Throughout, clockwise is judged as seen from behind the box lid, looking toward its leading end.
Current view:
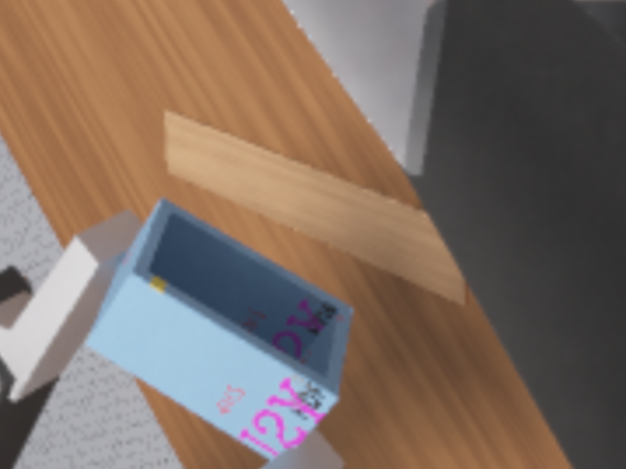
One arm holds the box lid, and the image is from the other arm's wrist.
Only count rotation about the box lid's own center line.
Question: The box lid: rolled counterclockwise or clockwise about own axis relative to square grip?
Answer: Clockwise
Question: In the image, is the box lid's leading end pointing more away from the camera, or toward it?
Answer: Toward
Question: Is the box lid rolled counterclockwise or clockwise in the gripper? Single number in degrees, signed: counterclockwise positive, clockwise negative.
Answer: -28
